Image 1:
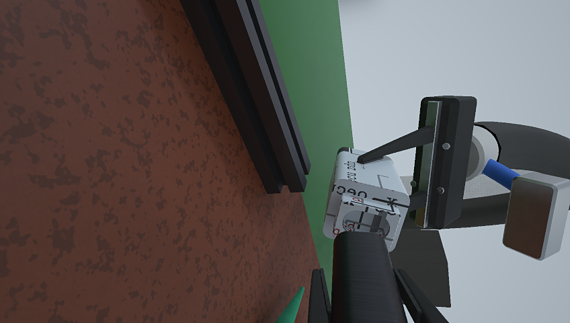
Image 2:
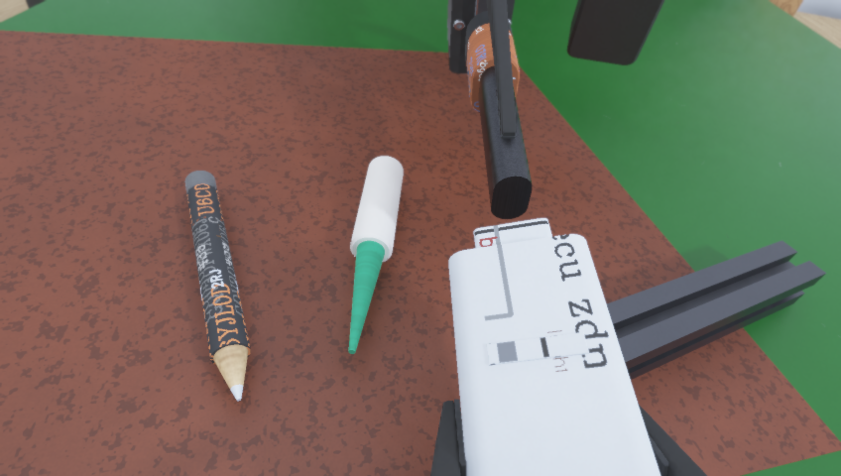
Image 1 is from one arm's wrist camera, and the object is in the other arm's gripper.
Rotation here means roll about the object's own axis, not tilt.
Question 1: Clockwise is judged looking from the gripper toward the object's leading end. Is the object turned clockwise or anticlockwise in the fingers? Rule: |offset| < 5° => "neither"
anticlockwise

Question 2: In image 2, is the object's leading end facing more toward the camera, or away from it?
away

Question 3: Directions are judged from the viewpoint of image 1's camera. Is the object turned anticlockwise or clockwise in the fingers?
clockwise

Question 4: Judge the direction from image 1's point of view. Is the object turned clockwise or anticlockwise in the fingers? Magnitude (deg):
clockwise, 11°
